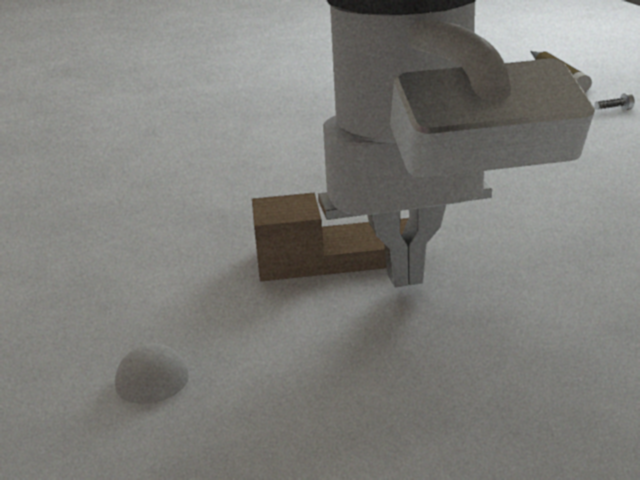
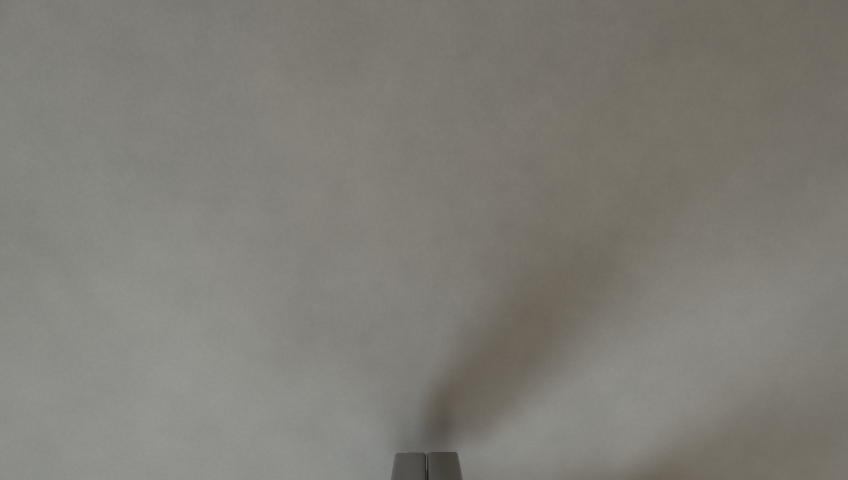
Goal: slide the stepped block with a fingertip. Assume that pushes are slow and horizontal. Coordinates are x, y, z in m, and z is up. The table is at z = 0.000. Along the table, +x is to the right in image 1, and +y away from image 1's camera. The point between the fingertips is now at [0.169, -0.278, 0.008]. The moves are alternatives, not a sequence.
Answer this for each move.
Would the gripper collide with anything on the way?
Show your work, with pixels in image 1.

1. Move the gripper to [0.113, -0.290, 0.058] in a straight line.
Path of the gripper's tip: [405, 278] to [299, 215]
Height above the table: 0.008 m to 0.058 m
Nothing is in the way.
Answer: No.

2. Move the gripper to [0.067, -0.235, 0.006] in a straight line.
Path of the gripper's tip: [405, 278] to [234, 255]
Height above the table: 0.008 m to 0.006 m
After 0.042 m, a finger hits the stepped block at [346, 253].
Answer: Yes.
